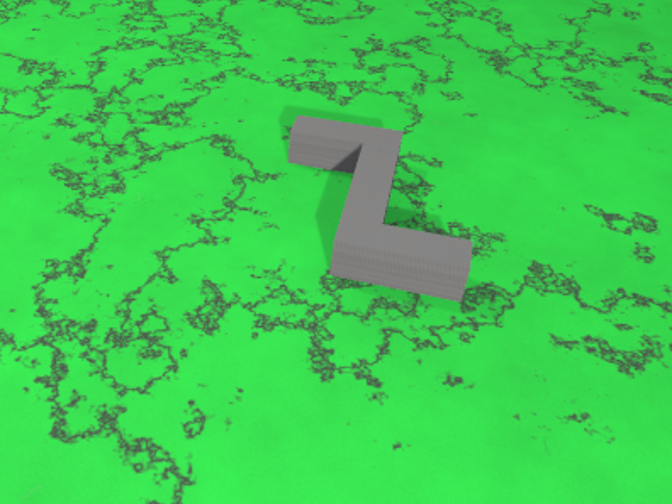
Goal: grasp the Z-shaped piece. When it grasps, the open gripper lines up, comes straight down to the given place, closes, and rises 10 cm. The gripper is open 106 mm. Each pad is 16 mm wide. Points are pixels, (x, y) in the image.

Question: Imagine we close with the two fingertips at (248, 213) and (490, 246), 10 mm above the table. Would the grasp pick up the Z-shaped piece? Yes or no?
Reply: Yes
